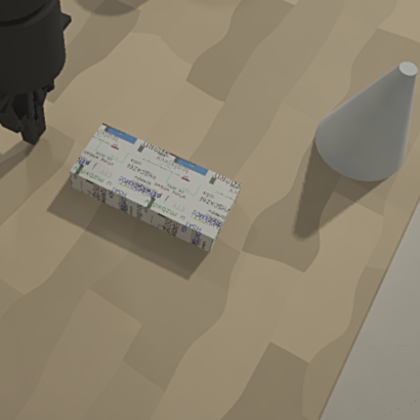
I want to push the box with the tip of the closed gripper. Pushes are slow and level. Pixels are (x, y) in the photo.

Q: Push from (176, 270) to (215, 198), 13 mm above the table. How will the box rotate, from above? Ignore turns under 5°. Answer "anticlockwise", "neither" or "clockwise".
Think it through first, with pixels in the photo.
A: In the photo, it goes mostly up.
The center of mass is at (154, 185).
The push's line passes right of the center of mass.
Pushing up, right of the center of mass, turns it counterclockwise.
Answer: anticlockwise
